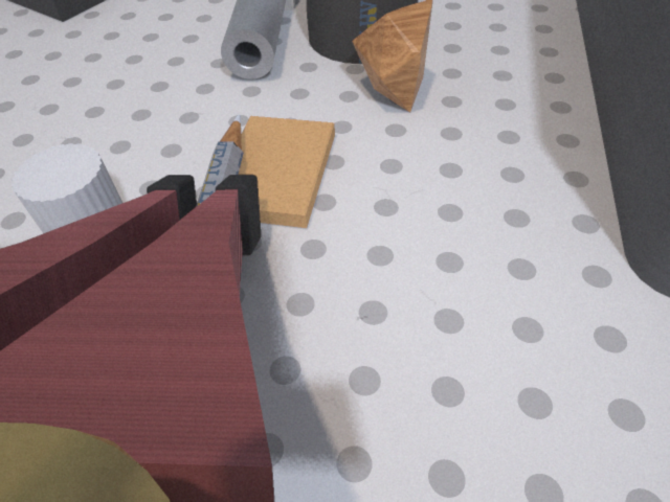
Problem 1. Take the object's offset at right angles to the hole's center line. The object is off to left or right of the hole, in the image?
Right
